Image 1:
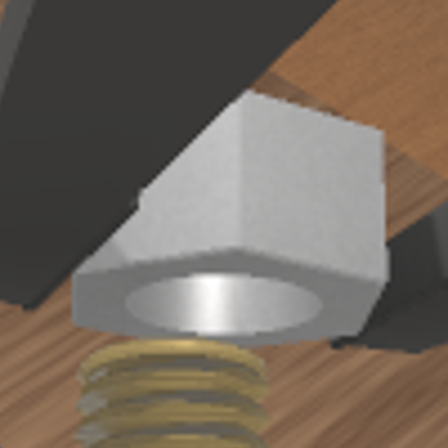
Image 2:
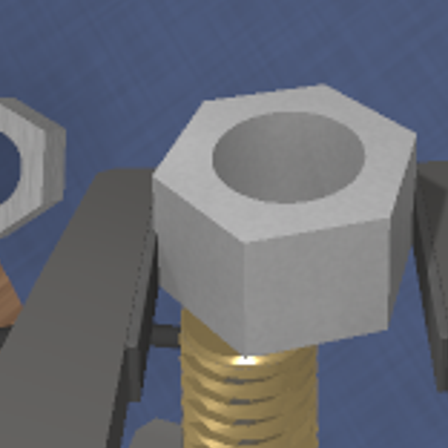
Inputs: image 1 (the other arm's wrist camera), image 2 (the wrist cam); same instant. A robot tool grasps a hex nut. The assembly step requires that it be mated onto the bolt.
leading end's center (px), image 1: (223, 306)
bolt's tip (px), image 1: (173, 365)
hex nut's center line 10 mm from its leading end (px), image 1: (224, 195)
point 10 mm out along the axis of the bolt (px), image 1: (174, 251)
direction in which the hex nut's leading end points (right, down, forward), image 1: [-0.01, 0.90, -0.44]
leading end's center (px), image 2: (289, 261)
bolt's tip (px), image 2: (248, 310)
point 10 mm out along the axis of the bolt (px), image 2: (247, 231)
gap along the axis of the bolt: 0.006 m
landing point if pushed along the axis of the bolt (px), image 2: (289, 306)
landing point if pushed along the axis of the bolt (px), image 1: (223, 373)

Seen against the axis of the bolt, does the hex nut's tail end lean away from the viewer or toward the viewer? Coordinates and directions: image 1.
toward

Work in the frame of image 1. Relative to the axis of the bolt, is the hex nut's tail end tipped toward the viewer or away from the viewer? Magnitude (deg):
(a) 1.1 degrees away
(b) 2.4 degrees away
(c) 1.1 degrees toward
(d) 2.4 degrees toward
d

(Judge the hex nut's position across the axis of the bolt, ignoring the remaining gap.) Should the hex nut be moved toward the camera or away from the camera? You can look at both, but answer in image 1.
toward the camera

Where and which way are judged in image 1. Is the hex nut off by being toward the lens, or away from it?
Away from the lens, 2 mm.
